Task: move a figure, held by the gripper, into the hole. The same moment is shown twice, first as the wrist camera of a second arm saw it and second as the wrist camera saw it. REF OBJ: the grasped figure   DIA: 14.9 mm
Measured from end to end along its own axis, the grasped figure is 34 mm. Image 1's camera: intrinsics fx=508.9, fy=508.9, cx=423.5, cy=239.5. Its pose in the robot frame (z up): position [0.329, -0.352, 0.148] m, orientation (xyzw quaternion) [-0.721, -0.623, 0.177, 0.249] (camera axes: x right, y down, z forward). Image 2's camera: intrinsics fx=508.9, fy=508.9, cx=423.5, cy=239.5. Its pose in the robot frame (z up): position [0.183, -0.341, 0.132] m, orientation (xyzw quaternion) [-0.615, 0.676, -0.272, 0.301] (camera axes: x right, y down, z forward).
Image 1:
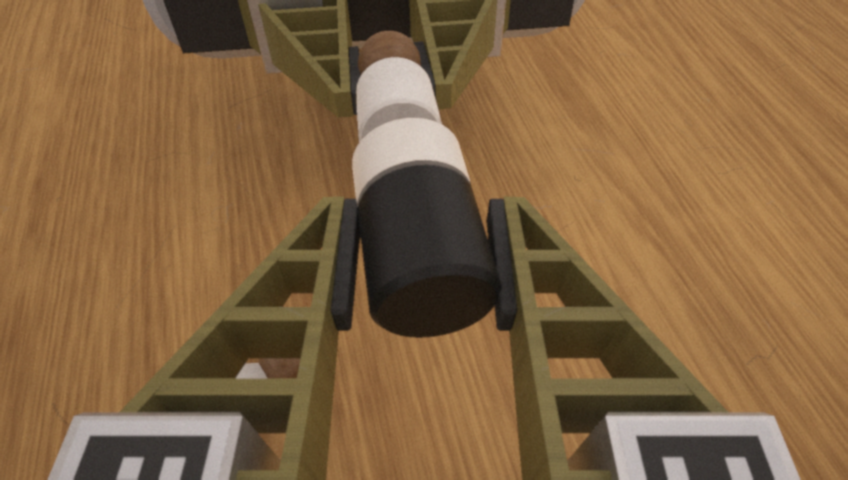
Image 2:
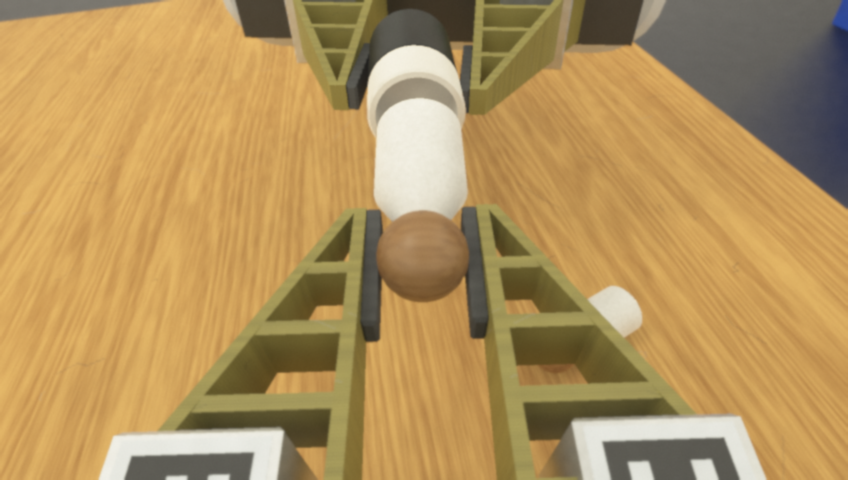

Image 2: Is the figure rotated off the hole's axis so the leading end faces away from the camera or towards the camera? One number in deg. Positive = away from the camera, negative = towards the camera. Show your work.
If it were straight, the figure would be seen about 32° from end-on
It's seen about 40° from end-on
Its back end leans 40 - 32 = 8° away from the camera, so its leading end points towards the camera
Answer: -8
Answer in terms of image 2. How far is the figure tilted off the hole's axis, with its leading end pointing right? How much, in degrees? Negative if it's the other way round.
3
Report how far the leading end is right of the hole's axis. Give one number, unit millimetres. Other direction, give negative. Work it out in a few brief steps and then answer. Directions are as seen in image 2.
Leading end at [419, 131], hole at [416, 116]
Gap along the axis ≈ 5.4 mm
Pushed straight in, it lands at [417, 115]
Its miss has a component of 0.7 px right
Scale that way ≈ 5.38 px/mm
Offset = 0.7 / 5.38 = 0.1 mm
Answer: 0.1
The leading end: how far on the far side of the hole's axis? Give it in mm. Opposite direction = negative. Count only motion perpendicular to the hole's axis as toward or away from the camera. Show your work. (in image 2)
Image 2: leading end at [419, 131], hole at [416, 116]
Image 1: leading end at [401, 138], hole at [406, 159]
Let g be the gap along the axis, d the offset away from image 2's camera, and s the offset to the right in image 2
s ≈ 0.1 mm
In image 2 it looks 2.7 mm out along the axis: 0.51 g + 0.86 d = 2.7
In image 1 it looks 3.9 mm out along the axis: 0.7 g - 0.71 d + 0.13 s = 3.9
Solving: g = 5.5 mm, d = -0.1 mm
Answer: -0.1
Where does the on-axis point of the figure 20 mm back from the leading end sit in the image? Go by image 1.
[392, 82]
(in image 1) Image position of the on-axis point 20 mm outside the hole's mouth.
[391, 88]
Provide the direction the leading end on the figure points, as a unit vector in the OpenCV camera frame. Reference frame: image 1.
[0.12, 0.71, -0.70]
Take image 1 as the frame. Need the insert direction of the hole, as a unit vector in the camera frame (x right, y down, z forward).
[0.16, 0.79, -0.60]
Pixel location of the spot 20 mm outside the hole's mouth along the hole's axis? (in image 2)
[423, 182]
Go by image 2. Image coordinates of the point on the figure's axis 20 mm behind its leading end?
[421, 216]
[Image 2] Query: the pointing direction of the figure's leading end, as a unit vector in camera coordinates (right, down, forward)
[-0.03, -0.78, 0.62]
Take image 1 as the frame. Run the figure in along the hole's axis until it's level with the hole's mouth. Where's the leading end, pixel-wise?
[405, 159]
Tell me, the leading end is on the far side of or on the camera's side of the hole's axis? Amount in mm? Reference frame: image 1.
0.1 mm to the camera's side
